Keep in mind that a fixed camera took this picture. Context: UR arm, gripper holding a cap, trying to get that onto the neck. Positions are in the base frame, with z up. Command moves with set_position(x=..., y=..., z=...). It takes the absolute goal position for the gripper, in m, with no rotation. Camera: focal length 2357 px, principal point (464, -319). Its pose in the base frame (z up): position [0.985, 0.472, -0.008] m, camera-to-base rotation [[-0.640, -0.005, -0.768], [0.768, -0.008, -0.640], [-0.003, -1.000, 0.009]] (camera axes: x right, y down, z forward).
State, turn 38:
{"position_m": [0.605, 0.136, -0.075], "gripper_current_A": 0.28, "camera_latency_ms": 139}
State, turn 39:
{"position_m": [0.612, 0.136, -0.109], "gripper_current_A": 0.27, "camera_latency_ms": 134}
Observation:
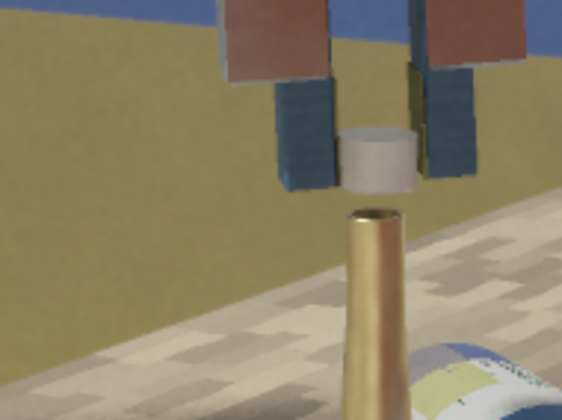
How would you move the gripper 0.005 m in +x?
set_position(x=0.617, y=0.136, z=-0.109)

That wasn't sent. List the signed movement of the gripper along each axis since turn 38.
[0.007, 0.000, -0.034]

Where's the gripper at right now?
[0.612, 0.136, -0.109]

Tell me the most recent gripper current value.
0.27 A
